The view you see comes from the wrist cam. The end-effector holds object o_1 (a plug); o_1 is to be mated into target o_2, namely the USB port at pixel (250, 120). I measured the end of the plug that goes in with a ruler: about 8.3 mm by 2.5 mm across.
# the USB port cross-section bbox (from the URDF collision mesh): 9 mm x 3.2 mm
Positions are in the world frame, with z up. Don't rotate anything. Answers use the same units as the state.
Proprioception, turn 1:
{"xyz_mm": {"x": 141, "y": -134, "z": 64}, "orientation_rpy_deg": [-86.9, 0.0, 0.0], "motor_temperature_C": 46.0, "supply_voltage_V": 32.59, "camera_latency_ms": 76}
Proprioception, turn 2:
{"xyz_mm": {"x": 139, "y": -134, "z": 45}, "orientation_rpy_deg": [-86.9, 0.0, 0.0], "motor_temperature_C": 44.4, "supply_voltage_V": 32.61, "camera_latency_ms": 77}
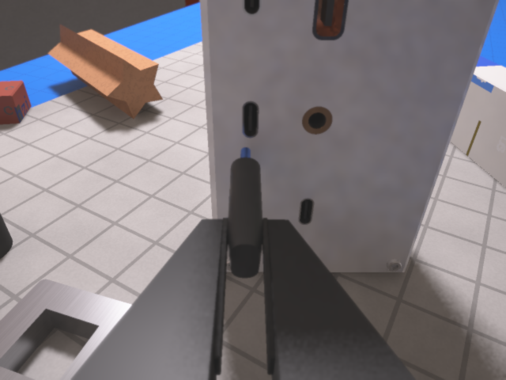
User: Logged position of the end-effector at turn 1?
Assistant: {"x": 141, "y": -134, "z": 64}
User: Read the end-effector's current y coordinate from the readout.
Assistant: -134
